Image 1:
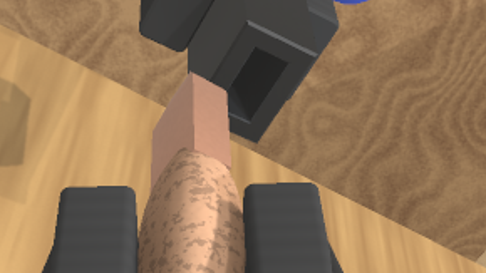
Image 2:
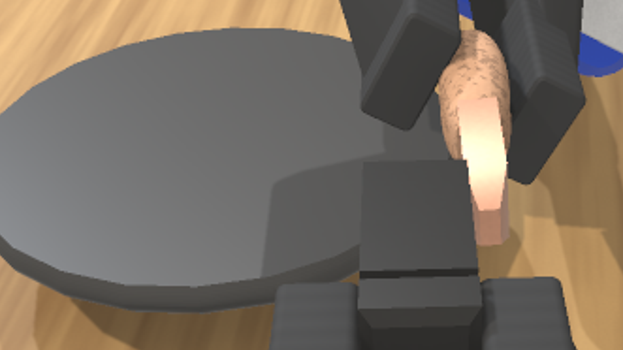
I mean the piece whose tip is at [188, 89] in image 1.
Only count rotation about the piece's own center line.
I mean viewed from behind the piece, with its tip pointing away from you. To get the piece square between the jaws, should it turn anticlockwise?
yes

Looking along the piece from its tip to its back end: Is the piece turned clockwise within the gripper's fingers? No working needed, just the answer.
no

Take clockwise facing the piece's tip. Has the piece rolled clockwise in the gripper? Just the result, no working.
no

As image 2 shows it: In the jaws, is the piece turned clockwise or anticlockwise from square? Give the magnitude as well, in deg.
32° anticlockwise

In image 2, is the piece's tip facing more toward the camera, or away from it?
toward
